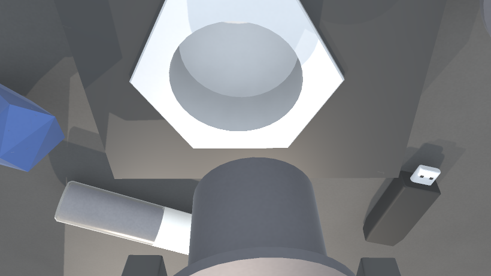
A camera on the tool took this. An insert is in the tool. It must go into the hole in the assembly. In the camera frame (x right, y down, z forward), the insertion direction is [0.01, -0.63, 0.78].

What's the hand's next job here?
Tilt the insert's rear end 4° left, pivoting on its leading end. Move the insert 6 mm left and 19 mm closer to the camera. Then slide it straight in.
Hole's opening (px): (236,81)
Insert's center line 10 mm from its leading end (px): (256,235)
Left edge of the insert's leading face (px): (193,200)
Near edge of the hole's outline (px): (238,21)
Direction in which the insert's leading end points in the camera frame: [-0.05, -0.62, 0.78]
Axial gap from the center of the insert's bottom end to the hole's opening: 22 mm
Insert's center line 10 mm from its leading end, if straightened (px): (253,235)
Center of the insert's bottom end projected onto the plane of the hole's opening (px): (255,139)
